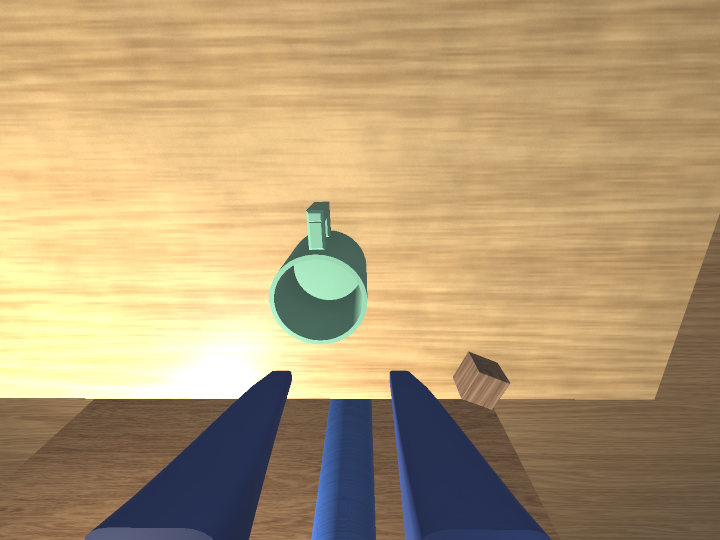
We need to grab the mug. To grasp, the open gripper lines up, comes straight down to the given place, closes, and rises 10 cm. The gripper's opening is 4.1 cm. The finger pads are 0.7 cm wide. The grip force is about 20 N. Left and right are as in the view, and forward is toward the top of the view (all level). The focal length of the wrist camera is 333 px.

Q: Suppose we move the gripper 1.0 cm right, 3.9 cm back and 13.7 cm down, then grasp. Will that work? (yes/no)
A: no

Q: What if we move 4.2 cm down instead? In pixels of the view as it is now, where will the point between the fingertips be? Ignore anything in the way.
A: (345, 326)

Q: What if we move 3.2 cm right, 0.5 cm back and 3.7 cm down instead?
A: (405, 340)

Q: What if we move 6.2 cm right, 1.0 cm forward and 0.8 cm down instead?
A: (485, 347)

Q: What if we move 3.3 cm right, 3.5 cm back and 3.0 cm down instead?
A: (407, 395)

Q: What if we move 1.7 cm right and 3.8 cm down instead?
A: (377, 330)

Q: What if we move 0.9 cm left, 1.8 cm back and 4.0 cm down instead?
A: (329, 356)

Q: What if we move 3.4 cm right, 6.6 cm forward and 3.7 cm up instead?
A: (462, 248)
